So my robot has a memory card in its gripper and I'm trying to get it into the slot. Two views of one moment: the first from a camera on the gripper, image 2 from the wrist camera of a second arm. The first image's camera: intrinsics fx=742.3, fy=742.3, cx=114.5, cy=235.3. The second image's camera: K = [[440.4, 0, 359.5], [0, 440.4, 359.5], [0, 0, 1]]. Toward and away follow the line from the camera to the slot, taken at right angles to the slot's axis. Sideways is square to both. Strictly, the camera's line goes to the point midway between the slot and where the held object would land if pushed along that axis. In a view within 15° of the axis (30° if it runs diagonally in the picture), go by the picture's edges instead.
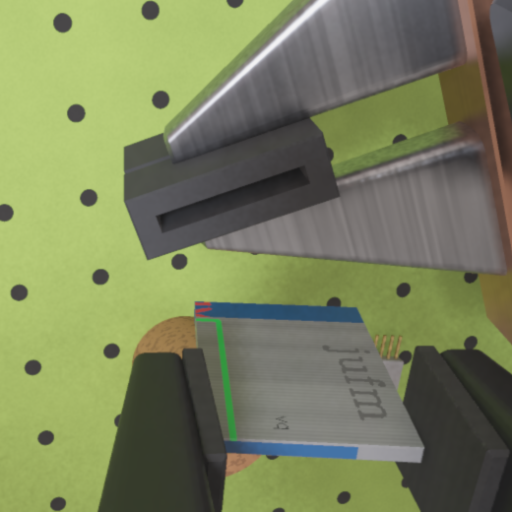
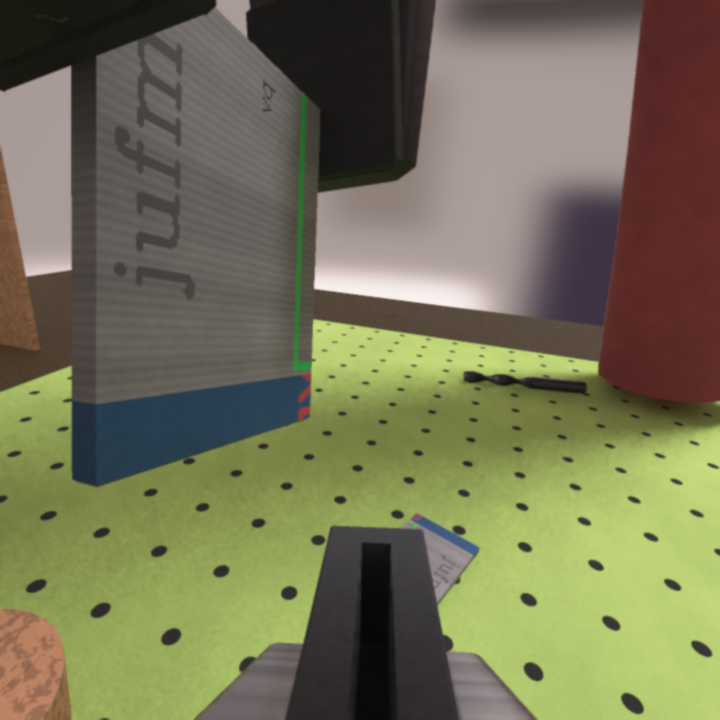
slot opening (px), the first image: [232, 199]
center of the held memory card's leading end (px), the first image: [274, 309]
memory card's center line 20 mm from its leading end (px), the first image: [295, 387]
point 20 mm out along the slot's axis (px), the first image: [251, 251]
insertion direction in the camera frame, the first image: [0.01, -0.40, 0.92]
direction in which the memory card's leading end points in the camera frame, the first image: [0.06, -0.40, 0.92]
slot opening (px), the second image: [374, 619]
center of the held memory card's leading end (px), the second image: [225, 441]
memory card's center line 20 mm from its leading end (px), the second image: [230, 194]
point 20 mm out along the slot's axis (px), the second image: [379, 392]
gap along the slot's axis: 15.6 mm
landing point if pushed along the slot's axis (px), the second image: [228, 617]
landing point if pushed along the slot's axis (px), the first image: [257, 264]
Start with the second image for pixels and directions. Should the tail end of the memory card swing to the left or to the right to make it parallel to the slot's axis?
left
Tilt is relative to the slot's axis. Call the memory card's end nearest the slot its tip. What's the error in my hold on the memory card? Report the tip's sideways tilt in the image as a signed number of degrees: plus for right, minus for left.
-2°
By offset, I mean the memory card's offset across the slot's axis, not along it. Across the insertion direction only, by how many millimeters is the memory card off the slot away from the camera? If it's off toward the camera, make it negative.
+1.6 mm
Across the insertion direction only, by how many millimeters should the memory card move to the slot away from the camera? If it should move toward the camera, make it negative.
-1.6 mm
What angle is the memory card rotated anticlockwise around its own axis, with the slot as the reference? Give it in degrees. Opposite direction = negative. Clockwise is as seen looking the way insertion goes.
-21
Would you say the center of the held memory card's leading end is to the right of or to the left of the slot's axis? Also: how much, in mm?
12.6 mm left
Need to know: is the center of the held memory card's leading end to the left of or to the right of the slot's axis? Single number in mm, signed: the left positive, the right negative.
12.6
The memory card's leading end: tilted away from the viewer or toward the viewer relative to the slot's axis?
toward
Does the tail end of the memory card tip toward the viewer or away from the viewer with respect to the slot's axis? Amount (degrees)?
2° away
